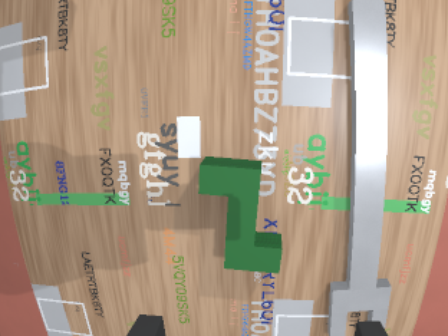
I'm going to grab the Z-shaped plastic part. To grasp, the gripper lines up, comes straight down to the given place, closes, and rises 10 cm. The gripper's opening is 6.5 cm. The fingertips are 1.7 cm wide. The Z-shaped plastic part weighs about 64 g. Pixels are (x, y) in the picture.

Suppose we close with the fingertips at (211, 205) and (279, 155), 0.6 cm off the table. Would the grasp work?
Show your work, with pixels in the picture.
Way in: clear.
The fingers overlap it by 2.2 cm from their tips.
Width at the pads: 3.8 cm
Once gripped, the pads press on it about 20° from head-on.
Weight: about 64 g
Center of mass: (242, 215), 2.4 cm horizontally from the middle of where it's gripped
The pads can hold that.
Answer: Yes.
